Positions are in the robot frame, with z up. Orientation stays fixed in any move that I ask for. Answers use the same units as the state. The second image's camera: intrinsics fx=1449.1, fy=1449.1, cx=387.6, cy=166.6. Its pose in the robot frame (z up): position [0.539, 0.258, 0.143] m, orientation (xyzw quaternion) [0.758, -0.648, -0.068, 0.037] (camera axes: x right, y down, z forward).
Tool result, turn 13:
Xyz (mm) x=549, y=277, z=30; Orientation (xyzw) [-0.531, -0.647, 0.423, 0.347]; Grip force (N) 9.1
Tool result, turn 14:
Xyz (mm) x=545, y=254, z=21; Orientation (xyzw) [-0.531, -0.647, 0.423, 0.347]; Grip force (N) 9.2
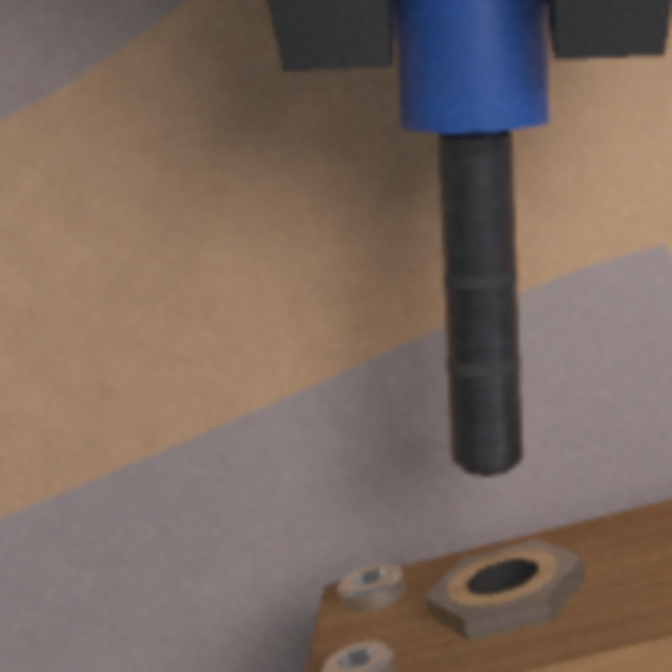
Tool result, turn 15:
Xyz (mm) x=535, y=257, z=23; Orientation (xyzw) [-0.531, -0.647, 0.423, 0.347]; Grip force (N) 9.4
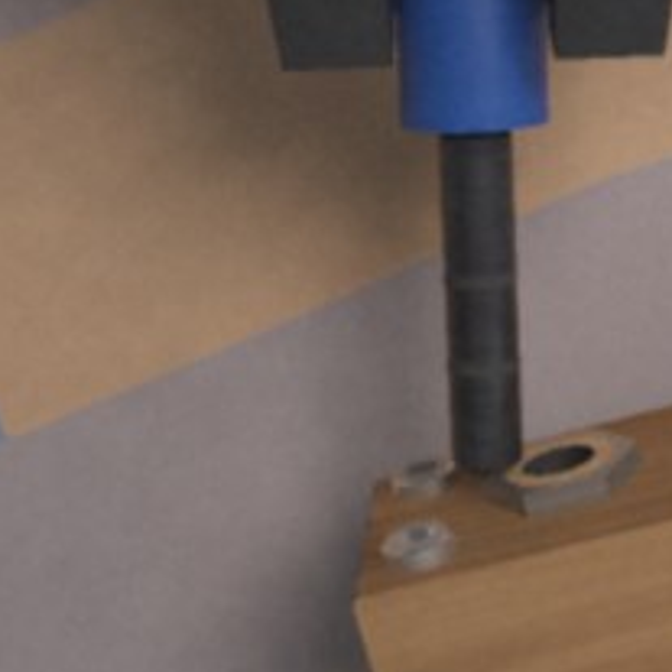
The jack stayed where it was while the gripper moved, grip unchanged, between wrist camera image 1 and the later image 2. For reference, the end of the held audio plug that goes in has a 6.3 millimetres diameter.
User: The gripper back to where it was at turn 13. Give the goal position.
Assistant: x=549, y=277, z=30
